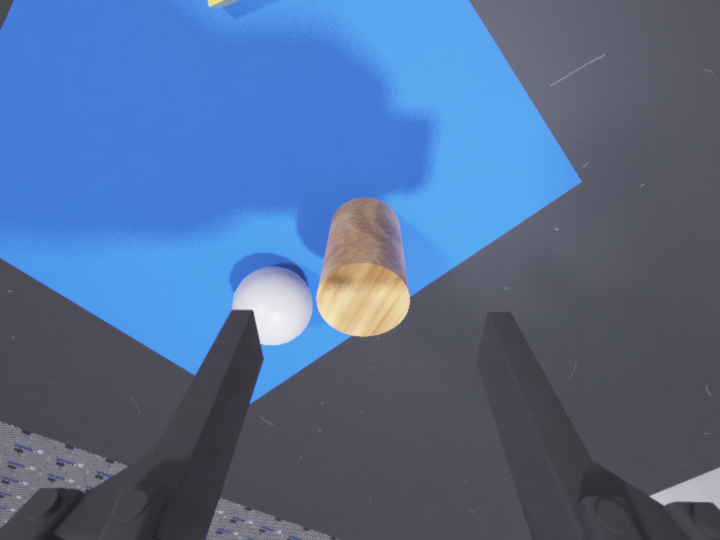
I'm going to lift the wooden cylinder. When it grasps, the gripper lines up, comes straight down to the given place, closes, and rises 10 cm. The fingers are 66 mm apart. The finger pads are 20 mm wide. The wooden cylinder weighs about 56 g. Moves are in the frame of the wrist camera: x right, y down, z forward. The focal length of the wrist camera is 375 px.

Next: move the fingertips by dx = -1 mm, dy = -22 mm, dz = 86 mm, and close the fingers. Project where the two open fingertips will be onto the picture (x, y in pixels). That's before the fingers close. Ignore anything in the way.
(300, 266) and (426, 267)

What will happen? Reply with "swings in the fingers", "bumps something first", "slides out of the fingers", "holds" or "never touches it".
holds

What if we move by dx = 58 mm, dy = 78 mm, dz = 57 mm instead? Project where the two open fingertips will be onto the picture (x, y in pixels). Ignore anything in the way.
(421, 485) and (569, 488)

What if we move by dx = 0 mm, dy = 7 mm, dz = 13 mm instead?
(269, 349) and (469, 352)
